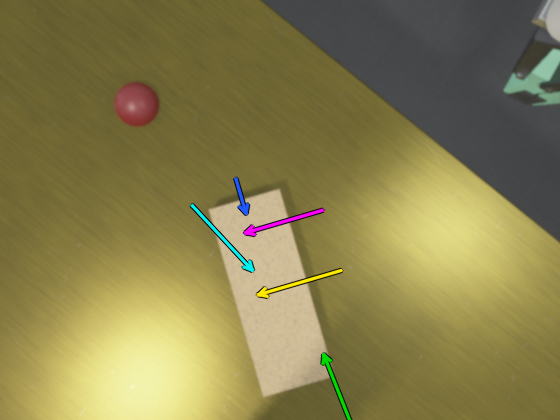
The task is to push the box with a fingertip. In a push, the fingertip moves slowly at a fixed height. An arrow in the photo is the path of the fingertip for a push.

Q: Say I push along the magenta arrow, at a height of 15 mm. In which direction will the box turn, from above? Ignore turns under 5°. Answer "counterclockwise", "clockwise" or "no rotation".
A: counterclockwise
